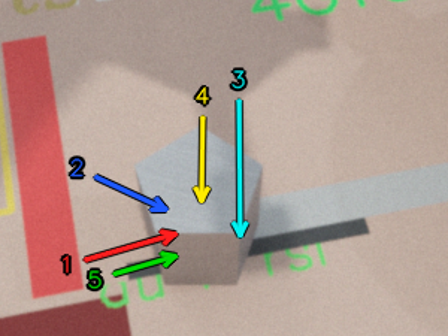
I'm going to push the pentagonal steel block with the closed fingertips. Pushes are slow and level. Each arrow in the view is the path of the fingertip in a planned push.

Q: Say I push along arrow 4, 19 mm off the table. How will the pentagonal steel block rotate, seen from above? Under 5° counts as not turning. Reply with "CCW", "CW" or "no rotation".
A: no rotation
